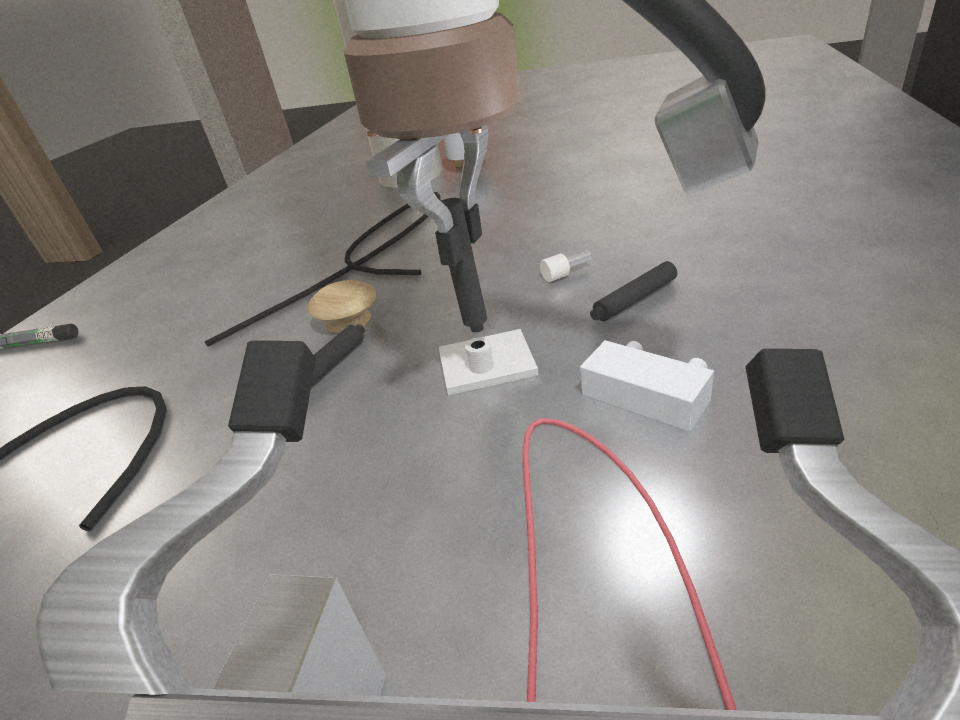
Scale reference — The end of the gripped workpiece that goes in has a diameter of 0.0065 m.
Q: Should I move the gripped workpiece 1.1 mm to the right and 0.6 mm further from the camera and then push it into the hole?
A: No. That move goes the wrong way. Tilt the gripped workpiece's top 3 degrees to the right, pivoting on its leading end. Shift the gripped workpiece 1.1 mm to the left and 0.6 mm further from the camera. Then slide it straight in.
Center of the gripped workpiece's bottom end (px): [477, 329]
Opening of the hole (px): [477, 344]
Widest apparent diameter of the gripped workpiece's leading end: 13 px
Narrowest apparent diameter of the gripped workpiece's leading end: 7 px
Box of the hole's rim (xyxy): [470, 340, 484, 348]
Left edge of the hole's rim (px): [470, 345]
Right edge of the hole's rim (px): [484, 343]
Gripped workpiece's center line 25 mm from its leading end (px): [466, 285]
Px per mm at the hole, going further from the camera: 1.1
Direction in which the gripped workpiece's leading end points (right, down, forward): [0.19, 0.81, 0.56]
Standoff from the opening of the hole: 9.6 mm
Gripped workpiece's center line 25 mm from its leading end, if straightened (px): [469, 285]
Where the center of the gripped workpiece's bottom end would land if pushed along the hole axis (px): [480, 344]
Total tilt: 3 degrees
